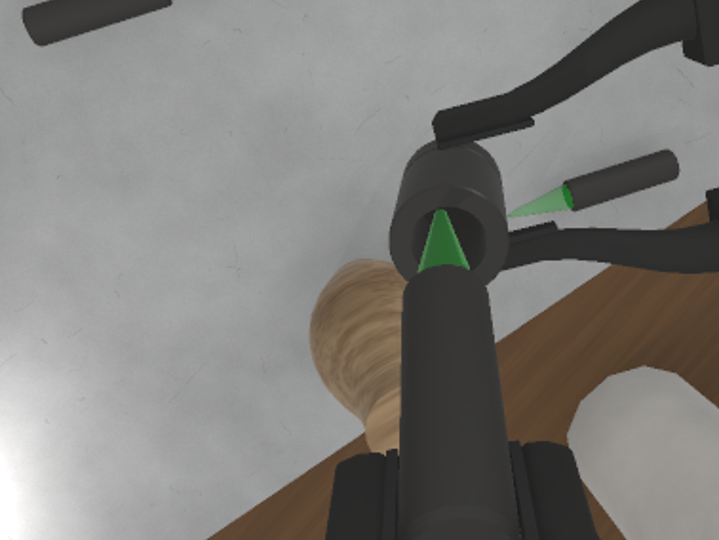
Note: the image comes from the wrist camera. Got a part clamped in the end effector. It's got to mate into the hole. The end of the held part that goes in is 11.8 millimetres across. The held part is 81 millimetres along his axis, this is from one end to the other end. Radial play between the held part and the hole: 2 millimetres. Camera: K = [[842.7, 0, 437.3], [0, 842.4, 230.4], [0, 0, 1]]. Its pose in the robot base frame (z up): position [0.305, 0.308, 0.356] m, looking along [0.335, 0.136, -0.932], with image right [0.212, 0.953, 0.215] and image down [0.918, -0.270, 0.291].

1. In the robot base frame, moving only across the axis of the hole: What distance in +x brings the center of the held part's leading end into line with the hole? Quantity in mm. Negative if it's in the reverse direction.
+6.7

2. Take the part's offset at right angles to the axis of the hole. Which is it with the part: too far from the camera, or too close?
Too close to the camera, 6.3 mm.

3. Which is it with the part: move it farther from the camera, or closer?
Move it farther from the camera, 6.3 mm.

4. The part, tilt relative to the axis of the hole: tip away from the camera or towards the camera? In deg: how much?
11° towards

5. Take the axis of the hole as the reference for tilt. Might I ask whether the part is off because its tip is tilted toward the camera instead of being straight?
Yes

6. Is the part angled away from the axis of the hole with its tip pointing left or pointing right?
Left

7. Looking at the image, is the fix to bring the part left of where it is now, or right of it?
The fix is to bring it right.

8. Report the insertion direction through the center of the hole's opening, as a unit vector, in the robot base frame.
[0.00, 0.25, -0.97]

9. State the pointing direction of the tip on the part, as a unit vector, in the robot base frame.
[-0.20, 0.23, -0.95]
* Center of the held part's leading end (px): [440, 214]
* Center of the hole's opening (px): [448, 243]
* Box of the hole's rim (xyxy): [410, 206, 487, 278]
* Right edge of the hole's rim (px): [487, 245]
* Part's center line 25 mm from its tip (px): [444, 286]
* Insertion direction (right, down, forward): [0.03, -0.35, 0.94]
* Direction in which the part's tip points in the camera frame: [-0.03, -0.52, 0.85]
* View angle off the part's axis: 30°
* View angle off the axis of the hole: 21°
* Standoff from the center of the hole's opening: 0.7 mm
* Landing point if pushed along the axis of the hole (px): [440, 213]
